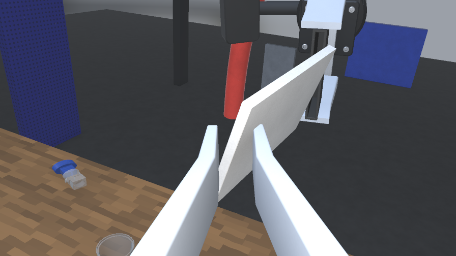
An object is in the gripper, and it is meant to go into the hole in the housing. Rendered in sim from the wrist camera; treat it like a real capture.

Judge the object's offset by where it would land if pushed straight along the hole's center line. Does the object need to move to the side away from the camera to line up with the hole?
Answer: Yes
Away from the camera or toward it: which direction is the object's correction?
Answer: Away from the camera.
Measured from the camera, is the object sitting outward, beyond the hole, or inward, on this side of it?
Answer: Inward
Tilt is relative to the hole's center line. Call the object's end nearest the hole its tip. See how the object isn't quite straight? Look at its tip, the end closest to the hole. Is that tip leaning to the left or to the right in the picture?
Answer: Right
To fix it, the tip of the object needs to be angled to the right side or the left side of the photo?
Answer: It needs to be angled to the left side.
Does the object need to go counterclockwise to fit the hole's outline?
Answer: Yes
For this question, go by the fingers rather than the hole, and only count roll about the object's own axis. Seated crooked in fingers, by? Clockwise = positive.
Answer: +20°
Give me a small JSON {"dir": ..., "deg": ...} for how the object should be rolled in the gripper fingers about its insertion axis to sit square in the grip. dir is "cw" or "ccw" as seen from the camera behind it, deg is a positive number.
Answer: {"dir": "ccw", "deg": 20}
